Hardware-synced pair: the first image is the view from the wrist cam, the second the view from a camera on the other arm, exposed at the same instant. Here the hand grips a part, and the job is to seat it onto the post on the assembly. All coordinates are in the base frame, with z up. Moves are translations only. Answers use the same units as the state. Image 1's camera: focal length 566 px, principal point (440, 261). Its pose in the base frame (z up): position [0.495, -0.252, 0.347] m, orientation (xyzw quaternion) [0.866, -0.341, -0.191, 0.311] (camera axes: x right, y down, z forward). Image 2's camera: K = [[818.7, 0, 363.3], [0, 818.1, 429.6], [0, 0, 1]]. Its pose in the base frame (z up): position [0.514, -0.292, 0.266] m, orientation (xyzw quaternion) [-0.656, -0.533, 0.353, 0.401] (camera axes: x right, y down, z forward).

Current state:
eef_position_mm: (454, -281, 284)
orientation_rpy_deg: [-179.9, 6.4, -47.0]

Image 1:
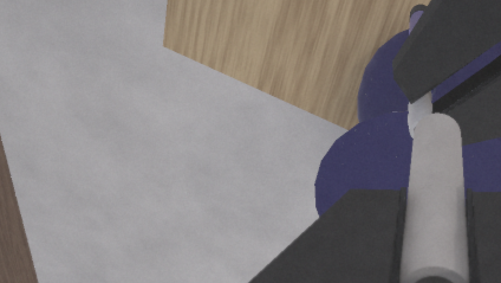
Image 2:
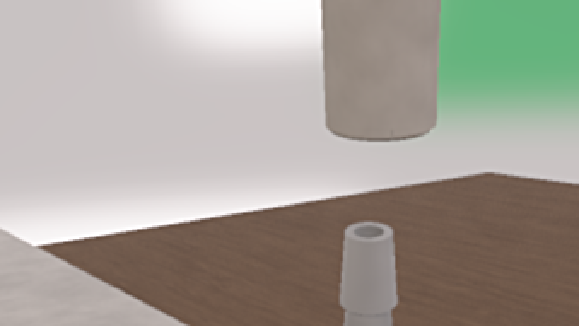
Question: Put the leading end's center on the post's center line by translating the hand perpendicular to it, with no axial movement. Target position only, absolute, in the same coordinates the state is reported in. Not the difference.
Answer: (450, -281, 285)

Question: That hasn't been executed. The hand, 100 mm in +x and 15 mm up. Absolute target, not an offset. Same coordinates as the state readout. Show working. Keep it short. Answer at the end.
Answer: Now at (454, -281, 284)
Move by (100, 0, 15)
x: 454 + 100 = 554
y: -281 + 0 = -281
z: 284 + 15 = 299
Answer: (554, -281, 299)
